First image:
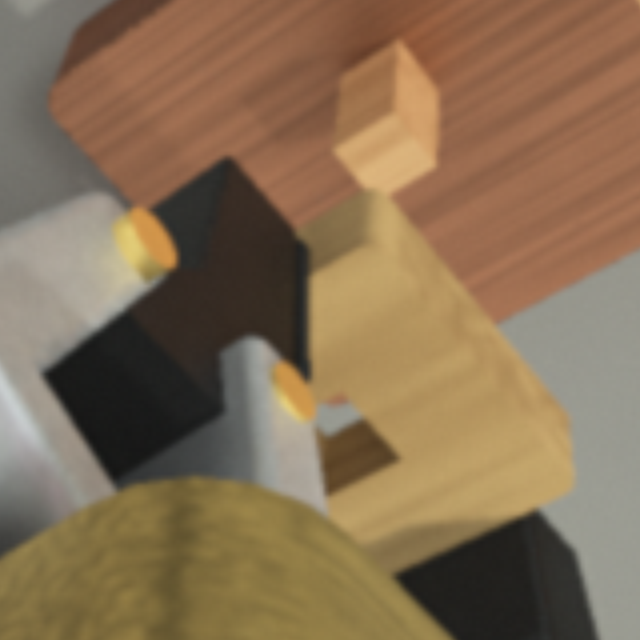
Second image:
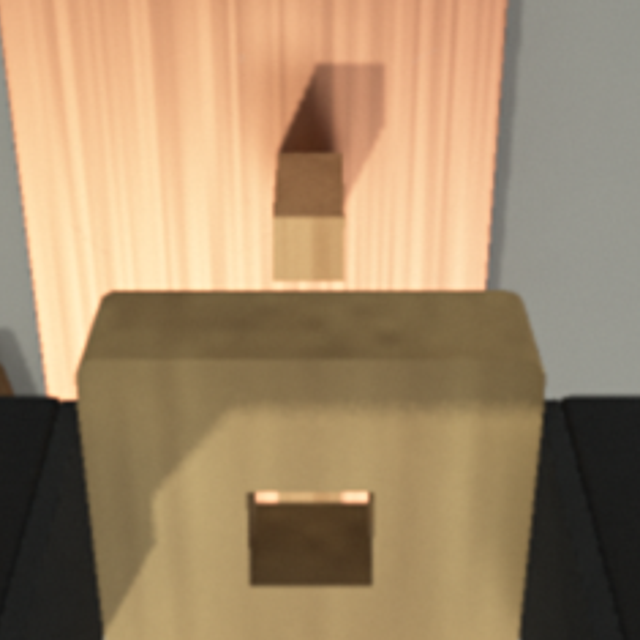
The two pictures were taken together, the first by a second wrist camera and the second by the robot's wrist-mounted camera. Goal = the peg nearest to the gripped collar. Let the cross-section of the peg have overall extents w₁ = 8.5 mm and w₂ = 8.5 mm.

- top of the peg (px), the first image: (384, 158)
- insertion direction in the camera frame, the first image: [0.11, -0.63, 0.77]
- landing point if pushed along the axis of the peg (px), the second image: (314, 225)
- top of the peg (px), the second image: (308, 249)
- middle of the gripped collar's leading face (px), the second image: (312, 457)
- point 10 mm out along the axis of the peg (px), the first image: (381, 205)

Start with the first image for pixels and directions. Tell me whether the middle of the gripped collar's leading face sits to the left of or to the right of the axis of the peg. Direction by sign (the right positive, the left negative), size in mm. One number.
-2.9

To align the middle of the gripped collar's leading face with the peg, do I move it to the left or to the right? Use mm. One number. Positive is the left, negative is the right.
-2.9
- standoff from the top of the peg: 39.8 mm
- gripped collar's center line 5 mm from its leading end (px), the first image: (333, 418)
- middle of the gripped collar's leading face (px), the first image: (336, 384)
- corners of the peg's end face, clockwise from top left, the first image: (332, 150), (393, 112), (436, 166), (375, 202)
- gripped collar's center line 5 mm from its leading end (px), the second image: (311, 500)

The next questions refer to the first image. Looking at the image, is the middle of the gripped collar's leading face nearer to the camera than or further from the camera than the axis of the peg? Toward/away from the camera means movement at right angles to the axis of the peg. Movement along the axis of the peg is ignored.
further
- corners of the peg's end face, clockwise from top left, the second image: (271, 217), (345, 217), (344, 281), (273, 281)

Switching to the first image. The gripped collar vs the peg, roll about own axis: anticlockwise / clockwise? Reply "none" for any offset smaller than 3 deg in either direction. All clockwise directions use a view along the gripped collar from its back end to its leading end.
none

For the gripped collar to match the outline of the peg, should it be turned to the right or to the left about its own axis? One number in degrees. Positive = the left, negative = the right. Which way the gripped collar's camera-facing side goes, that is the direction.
0.0
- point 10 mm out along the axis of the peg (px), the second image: (307, 296)
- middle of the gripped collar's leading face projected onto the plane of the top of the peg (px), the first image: (357, 168)
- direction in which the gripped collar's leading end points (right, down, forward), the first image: [0.11, -0.63, 0.77]

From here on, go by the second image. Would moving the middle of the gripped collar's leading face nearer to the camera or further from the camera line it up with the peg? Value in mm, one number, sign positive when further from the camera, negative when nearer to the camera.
3.3
